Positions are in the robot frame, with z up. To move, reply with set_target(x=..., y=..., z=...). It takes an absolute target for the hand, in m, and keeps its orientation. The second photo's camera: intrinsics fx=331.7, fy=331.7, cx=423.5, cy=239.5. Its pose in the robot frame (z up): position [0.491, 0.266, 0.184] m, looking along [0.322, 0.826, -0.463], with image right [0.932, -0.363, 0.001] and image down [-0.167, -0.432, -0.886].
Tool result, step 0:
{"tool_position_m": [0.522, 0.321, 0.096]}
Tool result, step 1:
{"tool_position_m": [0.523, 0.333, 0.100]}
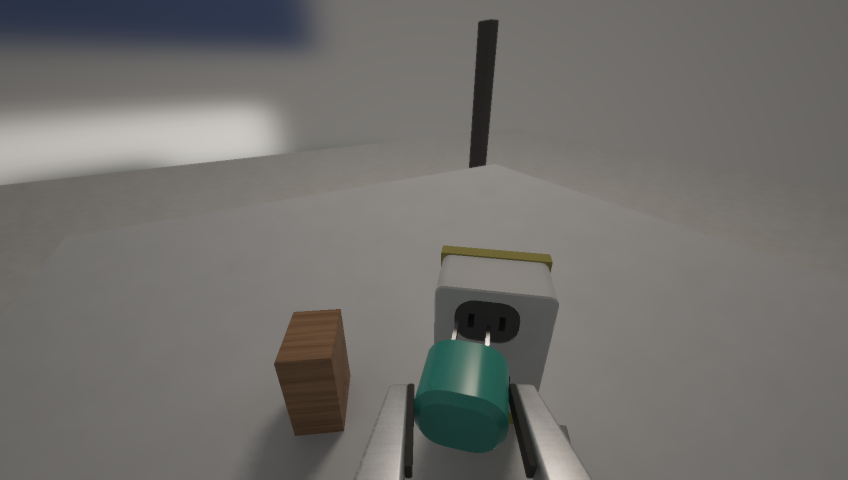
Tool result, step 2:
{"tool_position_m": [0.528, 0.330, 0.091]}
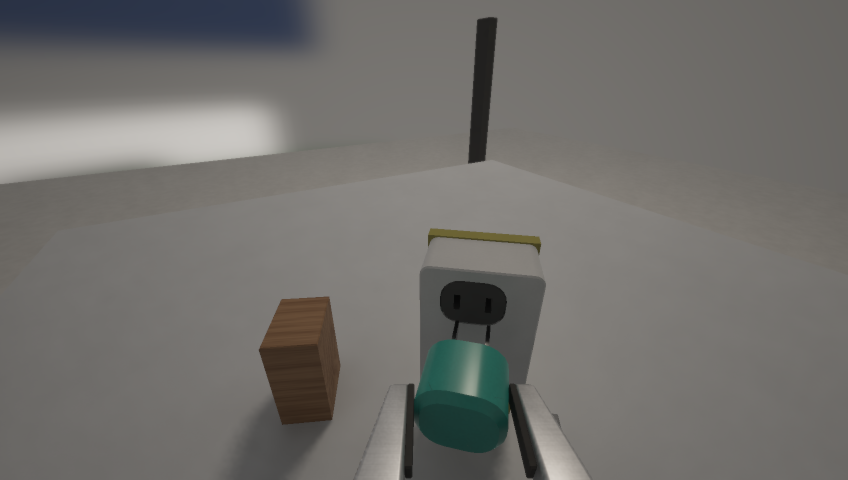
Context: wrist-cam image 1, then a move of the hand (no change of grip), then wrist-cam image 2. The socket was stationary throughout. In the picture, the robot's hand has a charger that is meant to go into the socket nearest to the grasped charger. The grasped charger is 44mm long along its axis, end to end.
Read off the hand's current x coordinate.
0.528
